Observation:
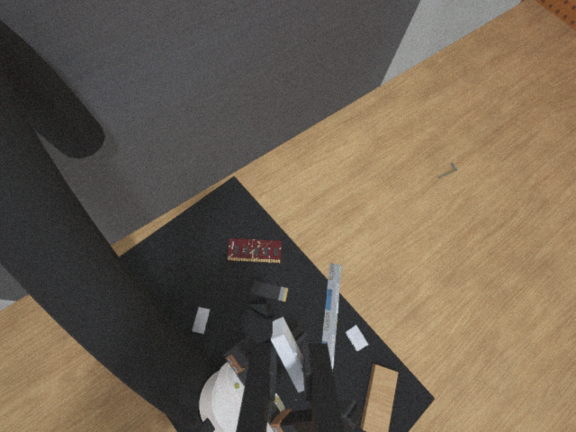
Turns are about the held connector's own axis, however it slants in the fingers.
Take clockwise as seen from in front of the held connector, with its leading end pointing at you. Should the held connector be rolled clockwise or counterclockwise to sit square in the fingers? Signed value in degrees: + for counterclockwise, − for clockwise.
+25
